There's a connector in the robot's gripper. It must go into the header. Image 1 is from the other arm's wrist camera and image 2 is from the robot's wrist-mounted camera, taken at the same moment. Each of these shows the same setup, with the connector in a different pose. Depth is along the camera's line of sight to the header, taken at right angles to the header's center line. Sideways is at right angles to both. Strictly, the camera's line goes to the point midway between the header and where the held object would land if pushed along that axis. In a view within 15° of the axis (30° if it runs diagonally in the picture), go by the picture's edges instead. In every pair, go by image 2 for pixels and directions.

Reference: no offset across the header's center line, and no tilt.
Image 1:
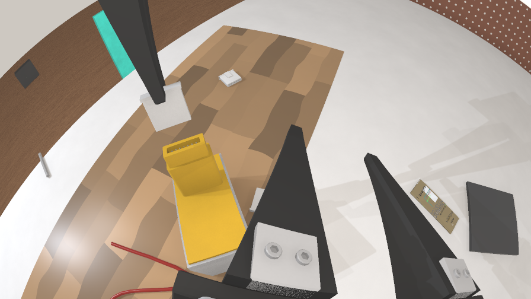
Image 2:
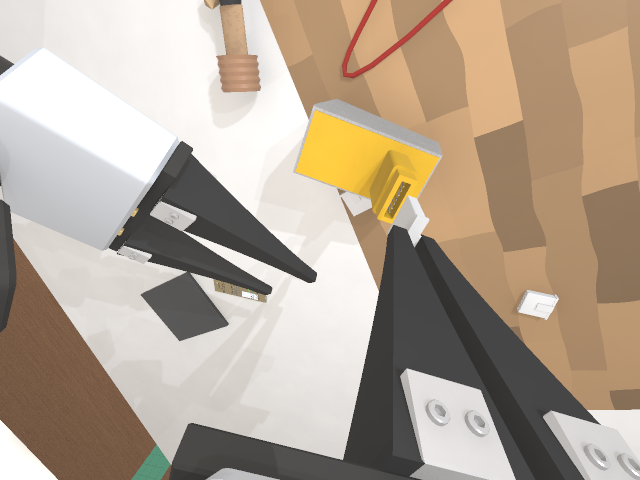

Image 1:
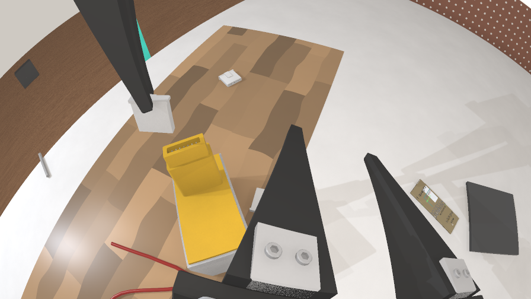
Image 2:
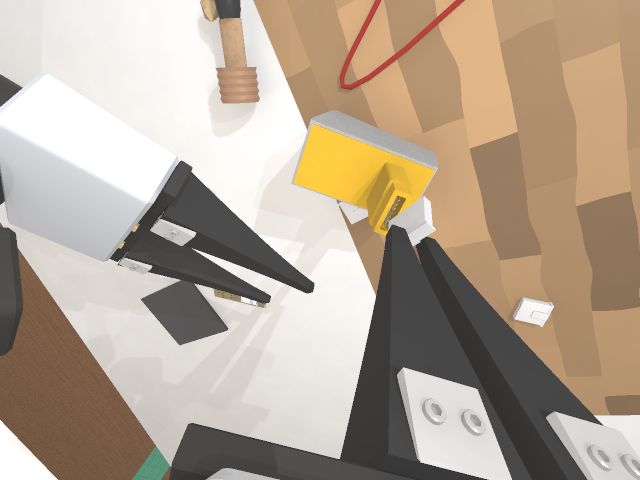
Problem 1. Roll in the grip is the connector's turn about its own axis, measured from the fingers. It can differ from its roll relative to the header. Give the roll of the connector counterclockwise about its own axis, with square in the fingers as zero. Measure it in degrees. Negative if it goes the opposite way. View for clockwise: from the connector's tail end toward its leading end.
-21
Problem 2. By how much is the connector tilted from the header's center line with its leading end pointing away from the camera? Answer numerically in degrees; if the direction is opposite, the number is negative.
-3
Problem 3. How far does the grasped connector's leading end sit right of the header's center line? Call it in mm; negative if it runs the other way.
8.9
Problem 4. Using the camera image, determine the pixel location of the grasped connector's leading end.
[409, 212]
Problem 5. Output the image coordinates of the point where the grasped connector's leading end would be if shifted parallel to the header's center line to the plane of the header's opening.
[403, 198]

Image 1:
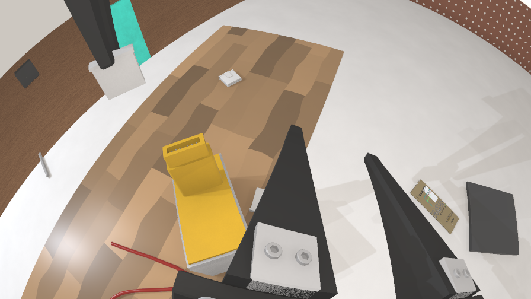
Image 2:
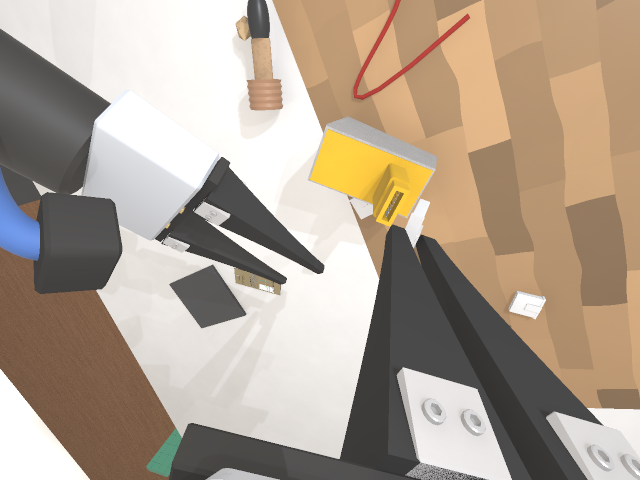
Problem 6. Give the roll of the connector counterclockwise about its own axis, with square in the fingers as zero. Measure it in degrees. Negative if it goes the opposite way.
8
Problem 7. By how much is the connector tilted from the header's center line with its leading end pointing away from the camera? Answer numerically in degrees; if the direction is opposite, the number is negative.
9
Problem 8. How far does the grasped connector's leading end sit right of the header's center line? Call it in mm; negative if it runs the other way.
12.4
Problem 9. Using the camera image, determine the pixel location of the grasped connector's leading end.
[416, 219]
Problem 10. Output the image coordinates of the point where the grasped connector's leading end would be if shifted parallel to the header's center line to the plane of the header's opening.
[406, 184]

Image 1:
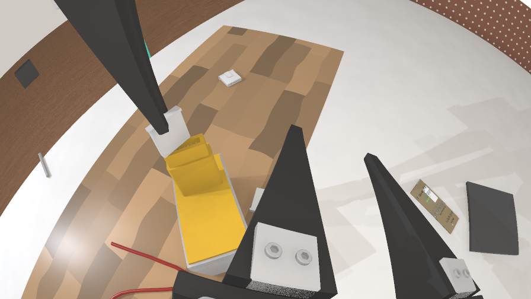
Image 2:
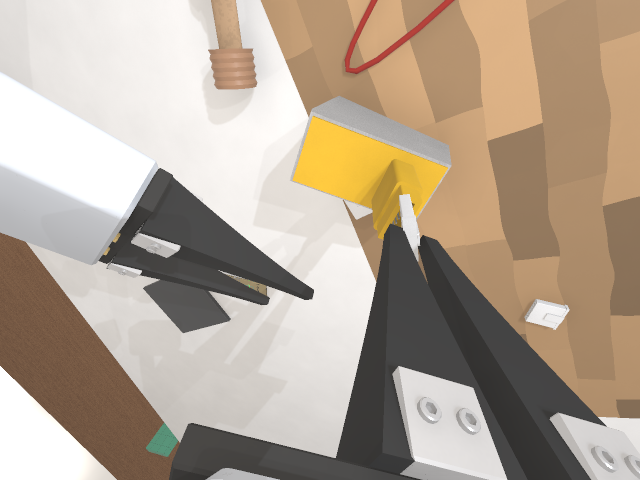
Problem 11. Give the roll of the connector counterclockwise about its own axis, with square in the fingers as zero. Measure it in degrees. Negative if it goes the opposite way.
32
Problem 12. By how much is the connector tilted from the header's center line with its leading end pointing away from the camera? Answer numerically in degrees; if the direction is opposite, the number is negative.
1
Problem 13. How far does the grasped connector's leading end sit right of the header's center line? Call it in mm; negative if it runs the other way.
4.0
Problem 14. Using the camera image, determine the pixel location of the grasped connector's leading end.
[405, 214]
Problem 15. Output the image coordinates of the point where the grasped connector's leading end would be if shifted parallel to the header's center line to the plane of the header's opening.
[405, 213]

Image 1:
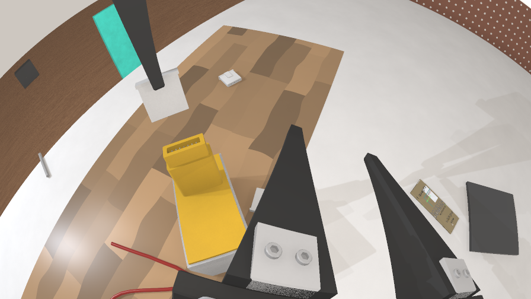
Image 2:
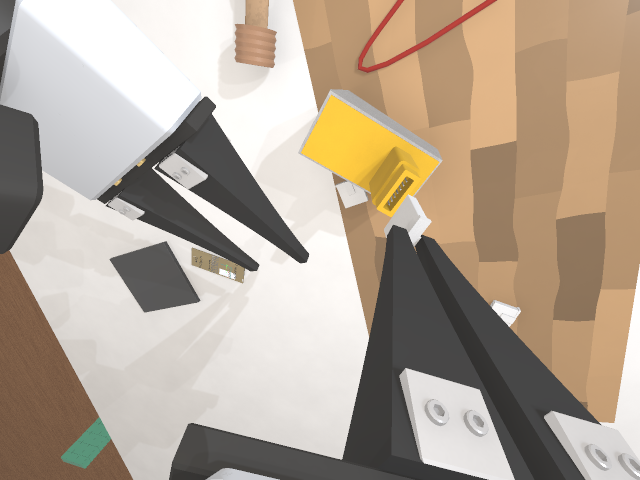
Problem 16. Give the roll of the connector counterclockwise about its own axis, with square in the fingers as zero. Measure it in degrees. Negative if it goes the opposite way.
-6
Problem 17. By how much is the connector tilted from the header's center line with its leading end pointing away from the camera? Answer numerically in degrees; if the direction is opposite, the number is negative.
-3
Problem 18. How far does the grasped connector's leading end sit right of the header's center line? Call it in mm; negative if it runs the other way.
-2.9
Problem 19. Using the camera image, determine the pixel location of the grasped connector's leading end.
[399, 214]
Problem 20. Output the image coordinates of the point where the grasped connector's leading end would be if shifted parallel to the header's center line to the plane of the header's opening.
[392, 193]
